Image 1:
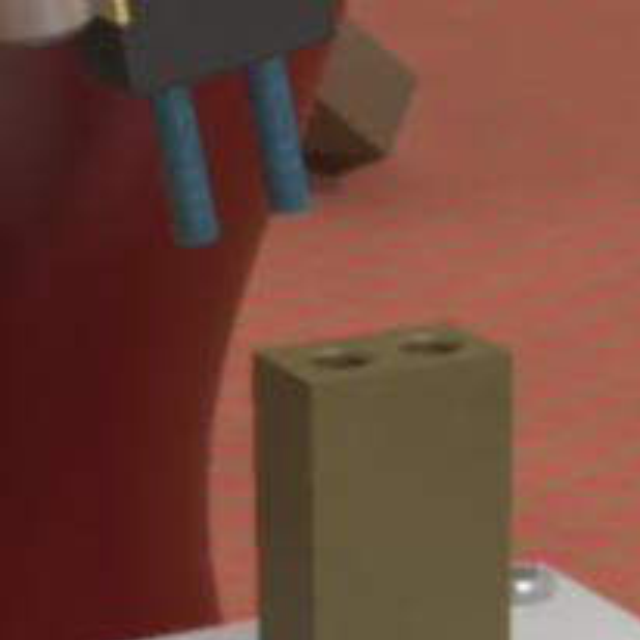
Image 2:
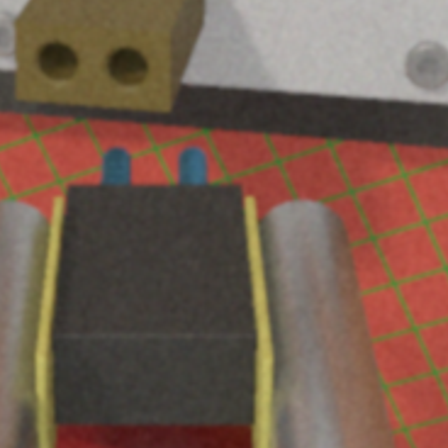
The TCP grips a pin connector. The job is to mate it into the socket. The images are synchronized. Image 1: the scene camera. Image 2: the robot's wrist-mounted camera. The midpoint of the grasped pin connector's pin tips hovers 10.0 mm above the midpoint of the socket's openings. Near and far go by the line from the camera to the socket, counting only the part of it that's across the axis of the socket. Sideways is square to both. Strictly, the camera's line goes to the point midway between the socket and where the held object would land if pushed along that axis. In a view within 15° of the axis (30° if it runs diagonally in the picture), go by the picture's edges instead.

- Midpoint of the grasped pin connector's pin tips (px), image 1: [242, 222]
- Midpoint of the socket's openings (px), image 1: [382, 351]
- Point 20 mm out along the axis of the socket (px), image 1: [381, 98]
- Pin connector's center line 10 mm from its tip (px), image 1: [218, 98]
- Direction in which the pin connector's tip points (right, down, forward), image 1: [0.08, 0.87, 0.48]
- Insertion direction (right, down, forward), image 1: [-0.06, 0.92, 0.39]
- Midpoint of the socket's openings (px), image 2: [91, 66]
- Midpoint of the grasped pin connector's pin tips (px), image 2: [154, 159]
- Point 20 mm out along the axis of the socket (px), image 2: [48, 147]
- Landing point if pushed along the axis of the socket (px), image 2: [170, 118]
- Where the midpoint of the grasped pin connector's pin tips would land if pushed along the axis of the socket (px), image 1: [245, 347]

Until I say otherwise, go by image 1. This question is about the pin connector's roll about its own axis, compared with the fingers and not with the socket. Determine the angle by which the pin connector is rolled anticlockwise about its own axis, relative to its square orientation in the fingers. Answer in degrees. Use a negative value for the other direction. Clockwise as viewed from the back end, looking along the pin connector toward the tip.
0

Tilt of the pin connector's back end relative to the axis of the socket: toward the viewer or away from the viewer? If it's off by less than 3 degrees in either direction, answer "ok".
Toward

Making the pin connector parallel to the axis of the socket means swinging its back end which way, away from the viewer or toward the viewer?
Away
